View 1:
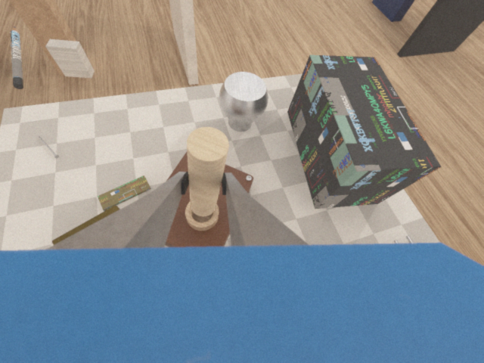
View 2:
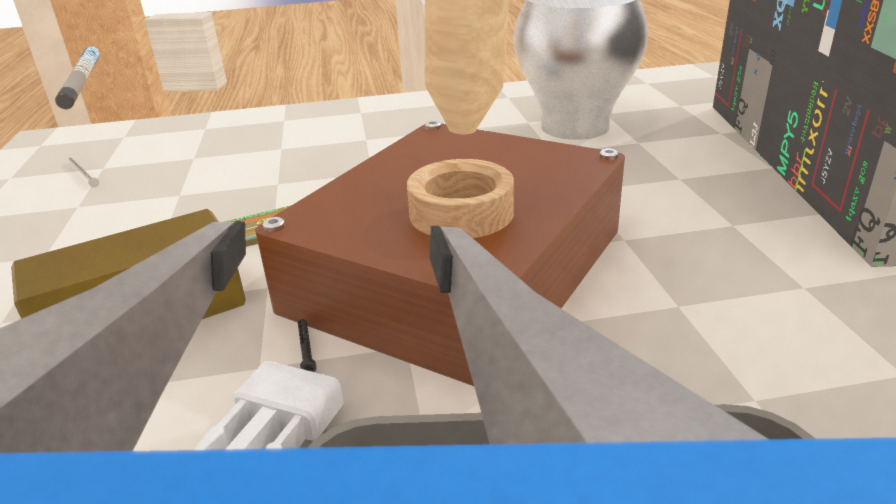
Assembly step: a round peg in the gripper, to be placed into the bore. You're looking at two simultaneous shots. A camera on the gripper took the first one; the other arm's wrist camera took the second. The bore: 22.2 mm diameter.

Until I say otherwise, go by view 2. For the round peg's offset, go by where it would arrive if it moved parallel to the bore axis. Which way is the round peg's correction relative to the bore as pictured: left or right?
Left
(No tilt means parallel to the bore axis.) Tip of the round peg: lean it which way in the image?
Right
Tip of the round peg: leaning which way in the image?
Left
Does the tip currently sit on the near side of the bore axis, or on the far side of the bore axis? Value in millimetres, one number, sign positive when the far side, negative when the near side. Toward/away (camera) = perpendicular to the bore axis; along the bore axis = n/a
-5.1
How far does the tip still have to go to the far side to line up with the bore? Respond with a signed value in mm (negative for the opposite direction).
5.1
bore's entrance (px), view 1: (202, 211)
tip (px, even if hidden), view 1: (203, 209)
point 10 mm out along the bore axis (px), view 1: (201, 207)
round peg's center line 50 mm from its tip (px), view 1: (204, 185)
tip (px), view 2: (462, 129)
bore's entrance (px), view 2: (460, 179)
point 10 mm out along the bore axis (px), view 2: (458, 149)
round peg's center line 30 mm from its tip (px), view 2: (465, 21)
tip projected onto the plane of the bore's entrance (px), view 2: (464, 186)
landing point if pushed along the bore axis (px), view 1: (203, 216)
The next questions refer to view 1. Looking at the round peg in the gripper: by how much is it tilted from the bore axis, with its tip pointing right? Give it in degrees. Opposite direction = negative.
-4
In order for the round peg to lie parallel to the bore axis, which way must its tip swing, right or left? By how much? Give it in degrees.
right, 4°
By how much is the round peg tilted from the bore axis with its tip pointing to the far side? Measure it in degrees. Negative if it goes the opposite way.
1
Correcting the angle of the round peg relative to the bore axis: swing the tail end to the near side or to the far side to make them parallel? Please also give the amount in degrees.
far side, 1°
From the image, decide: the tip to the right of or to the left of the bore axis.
right
